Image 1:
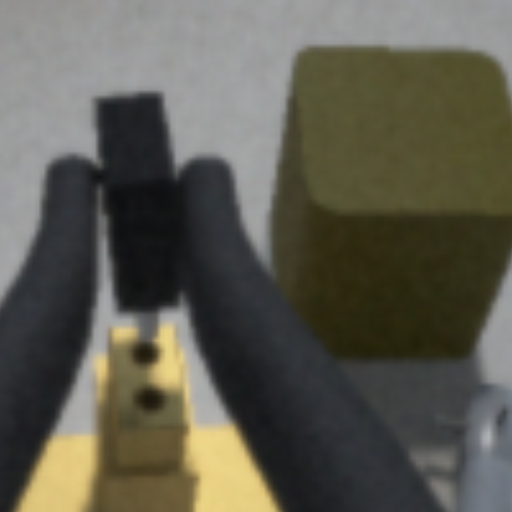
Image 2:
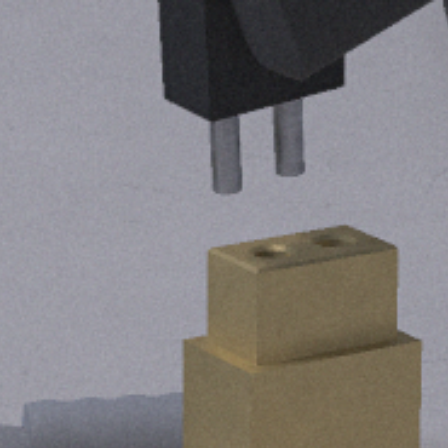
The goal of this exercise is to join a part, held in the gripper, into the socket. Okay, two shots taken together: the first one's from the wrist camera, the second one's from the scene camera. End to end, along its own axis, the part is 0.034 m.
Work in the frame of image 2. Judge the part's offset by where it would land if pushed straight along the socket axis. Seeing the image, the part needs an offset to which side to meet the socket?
The right
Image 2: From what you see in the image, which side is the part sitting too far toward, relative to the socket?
The left
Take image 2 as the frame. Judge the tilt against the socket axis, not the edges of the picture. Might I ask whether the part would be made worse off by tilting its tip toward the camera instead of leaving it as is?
No
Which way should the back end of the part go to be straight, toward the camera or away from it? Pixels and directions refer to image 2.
Away from the camera, by 5.9°.
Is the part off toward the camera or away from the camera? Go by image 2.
toward the camera
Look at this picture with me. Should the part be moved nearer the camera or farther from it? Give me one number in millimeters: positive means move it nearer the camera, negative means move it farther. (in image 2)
-3 mm
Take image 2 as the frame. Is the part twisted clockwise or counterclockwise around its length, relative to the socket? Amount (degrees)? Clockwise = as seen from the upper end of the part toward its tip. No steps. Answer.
1.2° counterclockwise
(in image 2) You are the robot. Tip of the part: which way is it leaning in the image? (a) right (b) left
a
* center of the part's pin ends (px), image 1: (145, 312)
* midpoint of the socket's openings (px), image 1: (147, 375)
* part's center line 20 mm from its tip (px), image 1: (139, 215)
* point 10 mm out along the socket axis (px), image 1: (150, 337)
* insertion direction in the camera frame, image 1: [-0.03, 0.67, 0.74]
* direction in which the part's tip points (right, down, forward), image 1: [0.04, 0.73, 0.68]
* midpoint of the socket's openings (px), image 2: (303, 246)
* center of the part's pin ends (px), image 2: (258, 180)
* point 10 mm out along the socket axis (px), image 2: (303, 155)
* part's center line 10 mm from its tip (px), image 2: (254, 90)
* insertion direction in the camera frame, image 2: [-0.01, 0.92, 0.40]
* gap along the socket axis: 0.8 cm
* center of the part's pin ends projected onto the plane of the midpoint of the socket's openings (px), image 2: (258, 254)
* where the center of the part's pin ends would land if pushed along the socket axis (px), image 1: (143, 343)
